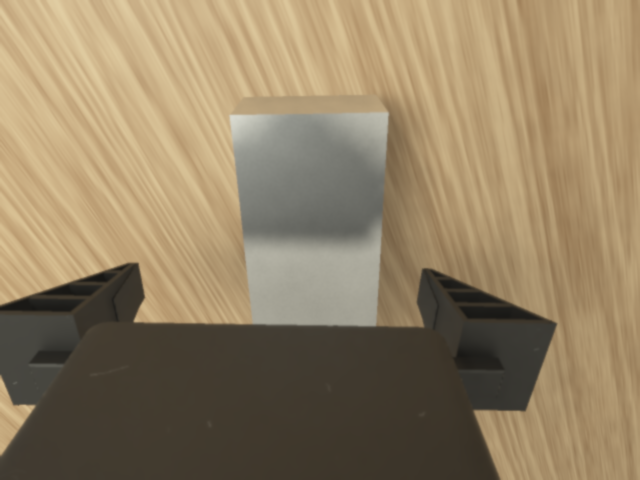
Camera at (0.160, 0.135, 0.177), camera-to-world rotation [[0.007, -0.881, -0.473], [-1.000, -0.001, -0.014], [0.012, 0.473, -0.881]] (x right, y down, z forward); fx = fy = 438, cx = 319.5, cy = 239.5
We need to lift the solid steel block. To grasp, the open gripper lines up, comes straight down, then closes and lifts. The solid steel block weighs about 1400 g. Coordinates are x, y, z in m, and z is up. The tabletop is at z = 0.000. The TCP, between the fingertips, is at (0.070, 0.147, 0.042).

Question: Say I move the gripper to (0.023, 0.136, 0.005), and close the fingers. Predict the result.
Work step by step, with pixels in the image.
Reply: Open fingertips: (208, 318) and (413, 321)
Their height above the table: 0.005 m
Way in: clear.
The fingers overlap it by 0.028 m from their tips.
Width at the pads: 0.051 m
Once gripped, the pads press on it head-on.
Weight: about 1400 g
Center of mass: (313, 240), 0.052 m horizontally from the middle of where it's gripped
That's more twist than the pads can resist.
Answer: It swings in the fingers, since they grip too far from its center of mass.

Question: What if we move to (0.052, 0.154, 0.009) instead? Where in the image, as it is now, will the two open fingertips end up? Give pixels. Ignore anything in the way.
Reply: (160, 273) and (384, 277)

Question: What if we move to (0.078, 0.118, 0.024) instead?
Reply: (228, 236) and (483, 241)
